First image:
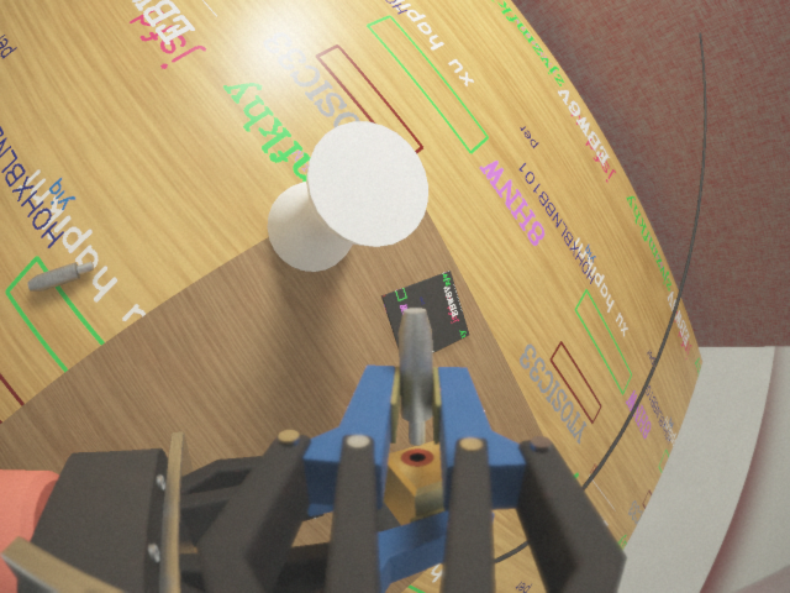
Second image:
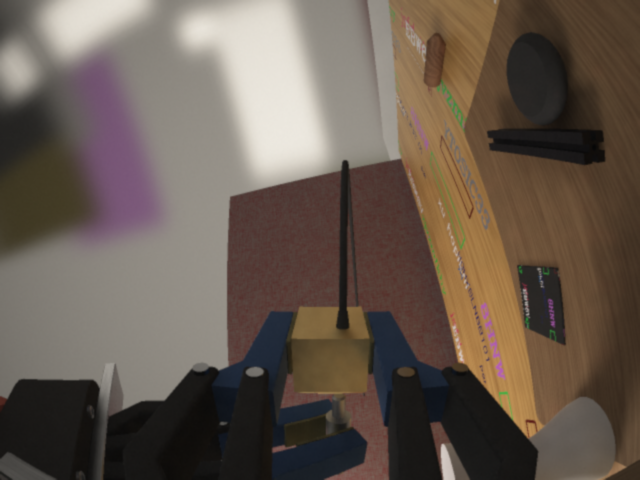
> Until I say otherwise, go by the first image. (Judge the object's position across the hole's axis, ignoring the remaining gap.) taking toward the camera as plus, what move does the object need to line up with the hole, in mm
-1 mm
